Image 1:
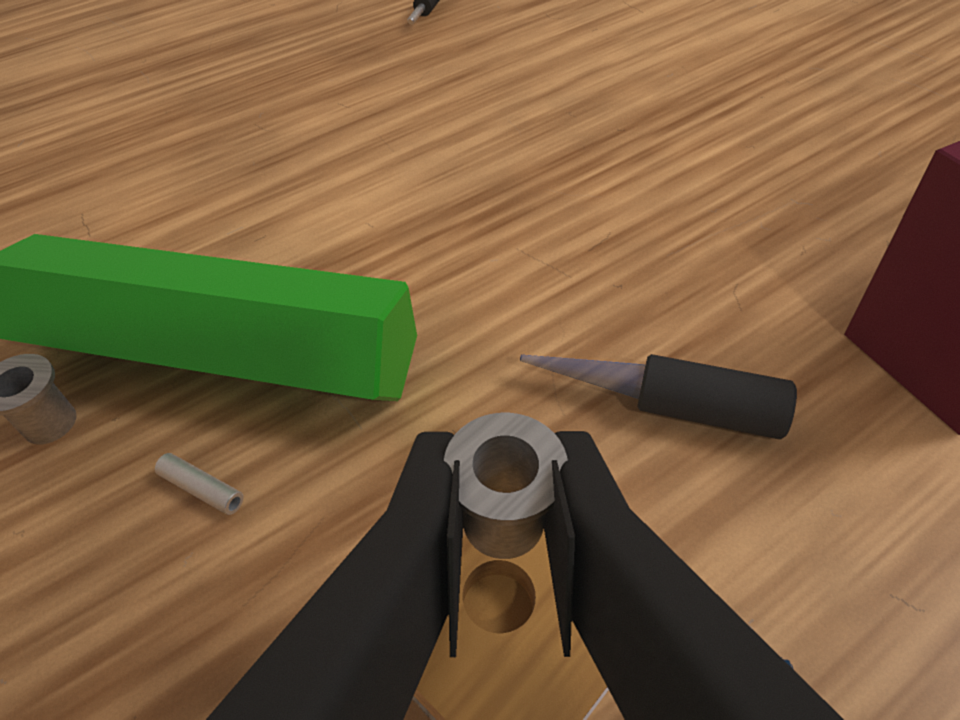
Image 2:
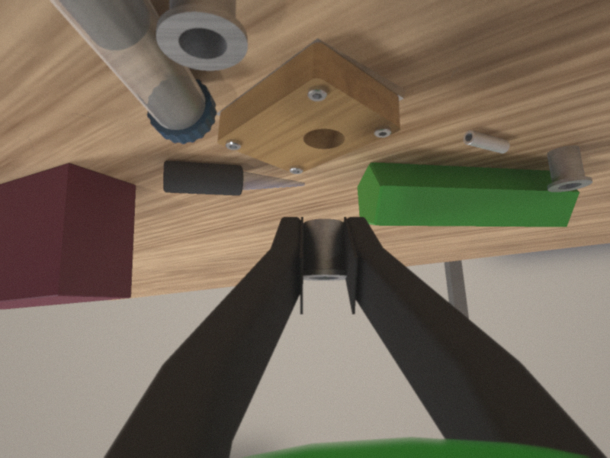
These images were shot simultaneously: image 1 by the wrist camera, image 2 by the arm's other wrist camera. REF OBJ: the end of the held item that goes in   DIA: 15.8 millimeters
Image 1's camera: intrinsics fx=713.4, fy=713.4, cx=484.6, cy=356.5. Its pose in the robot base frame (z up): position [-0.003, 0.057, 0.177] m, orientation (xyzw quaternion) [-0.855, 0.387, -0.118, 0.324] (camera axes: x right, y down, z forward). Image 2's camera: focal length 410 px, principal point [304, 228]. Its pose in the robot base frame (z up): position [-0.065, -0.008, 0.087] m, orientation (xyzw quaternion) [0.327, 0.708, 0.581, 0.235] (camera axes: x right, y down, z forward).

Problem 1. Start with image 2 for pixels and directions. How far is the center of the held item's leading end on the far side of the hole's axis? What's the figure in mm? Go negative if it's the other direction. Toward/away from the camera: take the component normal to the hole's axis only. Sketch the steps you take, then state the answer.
Image 2: leading end at [323, 223], hole at [324, 139]
Image 1: leading end at [503, 520], hole at [499, 595]
Let g be the gap along the axis, d the offset away from image 2's camera, and s the offset to the right in image 2
s ≈ 0.3 mm
In image 2 it looks 31.8 mm out along the axis: 0.88 g + 0.48 d = 31.8
In image 1 it looks 13.8 mm out along the axis: 0.31 g + 0.94 d - 0.16 s = 13.8
Solving: g = 34.3 mm, d = 3.4 mm
Answer: 3.4
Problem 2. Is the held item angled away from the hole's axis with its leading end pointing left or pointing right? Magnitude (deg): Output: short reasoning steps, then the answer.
Leading end at [323, 223]
20 mm back along its center line: [324, 275]
If it were straight, that would be at [323, 274]
The difference has a component of 1.2 px right
At about 2.67 px/mm, that's 1.2 / 2.67 = 0.4 mm
Its tail end leans asin(0.4 / 20) = 1° that way, so its leading end points left
Answer: left, 1 degree
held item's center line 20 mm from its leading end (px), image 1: [505, 466]
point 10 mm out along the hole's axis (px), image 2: [323, 162]
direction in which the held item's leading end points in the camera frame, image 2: [0.00, -0.98, 0.22]
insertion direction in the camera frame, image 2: [0.02, -0.96, 0.28]
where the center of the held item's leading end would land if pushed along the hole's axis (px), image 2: [324, 143]
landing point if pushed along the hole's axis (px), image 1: [497, 581]
